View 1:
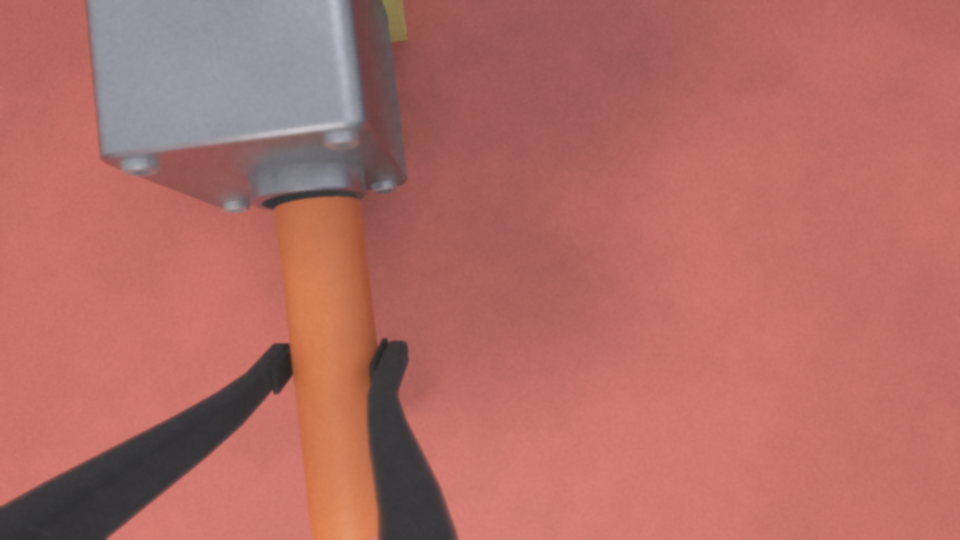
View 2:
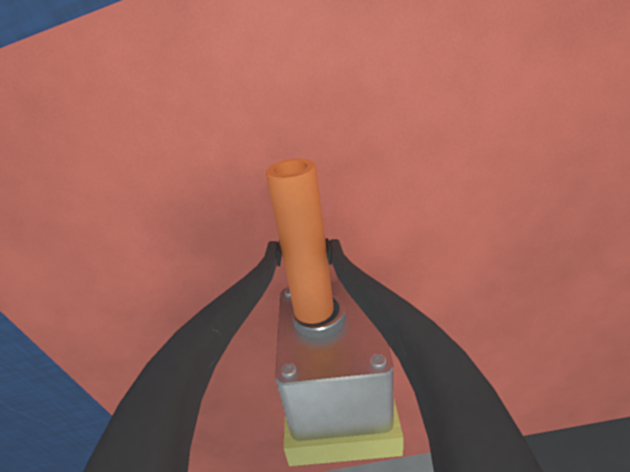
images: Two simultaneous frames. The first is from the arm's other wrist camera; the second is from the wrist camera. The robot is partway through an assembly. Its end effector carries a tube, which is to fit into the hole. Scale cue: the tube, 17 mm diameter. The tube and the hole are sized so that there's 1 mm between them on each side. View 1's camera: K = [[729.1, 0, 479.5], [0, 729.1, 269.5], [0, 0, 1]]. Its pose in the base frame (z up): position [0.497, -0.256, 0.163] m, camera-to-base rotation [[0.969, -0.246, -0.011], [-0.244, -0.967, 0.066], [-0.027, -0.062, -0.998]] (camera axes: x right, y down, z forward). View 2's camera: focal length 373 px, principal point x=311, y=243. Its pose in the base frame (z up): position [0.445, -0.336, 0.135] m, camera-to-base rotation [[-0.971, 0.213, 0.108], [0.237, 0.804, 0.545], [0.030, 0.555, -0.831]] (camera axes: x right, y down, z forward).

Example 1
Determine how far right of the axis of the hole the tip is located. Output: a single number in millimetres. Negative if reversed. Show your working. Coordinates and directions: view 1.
Tip at x=317, y=205, hole at x=309, y=200
Gap along the axis ≈ 1.3 mm
Pushed straight in, it lands at x=317, y=199
Its miss has a component of 7.4 px right
Scale that way ≈ 5.04 px/mm
Offset = 7.4 / 5.04 = 1.5 mm
So: 1.5
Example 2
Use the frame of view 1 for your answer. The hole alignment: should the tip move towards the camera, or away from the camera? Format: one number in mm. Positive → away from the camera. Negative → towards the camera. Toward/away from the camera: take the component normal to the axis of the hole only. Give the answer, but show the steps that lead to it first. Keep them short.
View 1: tip at x=317, y=205, hole at x=309, y=200
View 2: tip at x=313, y=308, hole at x=317, y=309
Let g be the gap along the axis, d the offset away from view 1's camera, and s the offset to the right in view 1
s ≈ 1.5 mm
In view 1 it looks 1.1 mm out along the axis: 0.98 g + 0.18 d = 1.1
In view 2 it looks 0.5 mm out along the axis: 0.72 g + 0.66 d + 0.2 s = 0.5
Solving: g = 1.3 mm, d = -1.2 mm
So: 1.2
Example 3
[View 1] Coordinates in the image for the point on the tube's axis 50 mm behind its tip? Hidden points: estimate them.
x=346, y=453
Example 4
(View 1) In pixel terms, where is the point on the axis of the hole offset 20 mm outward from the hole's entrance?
x=320, y=298
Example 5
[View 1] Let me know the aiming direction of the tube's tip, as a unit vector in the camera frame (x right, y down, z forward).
[-0.13, -0.99, 0.06]
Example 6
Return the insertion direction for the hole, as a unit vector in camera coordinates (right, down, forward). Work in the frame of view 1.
[-0.13, -0.99, 0.06]
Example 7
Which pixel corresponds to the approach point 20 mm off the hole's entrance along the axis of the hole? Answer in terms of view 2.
x=312, y=273
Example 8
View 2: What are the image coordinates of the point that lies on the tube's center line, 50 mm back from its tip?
x=297, y=206
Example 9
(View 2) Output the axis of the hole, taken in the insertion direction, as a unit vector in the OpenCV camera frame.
[0.12, 0.82, 0.55]
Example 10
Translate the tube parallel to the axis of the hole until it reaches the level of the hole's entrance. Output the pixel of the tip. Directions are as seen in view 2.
x=314, y=311
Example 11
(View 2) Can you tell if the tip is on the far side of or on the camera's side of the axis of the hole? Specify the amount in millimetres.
Camera's side, 0.6 mm
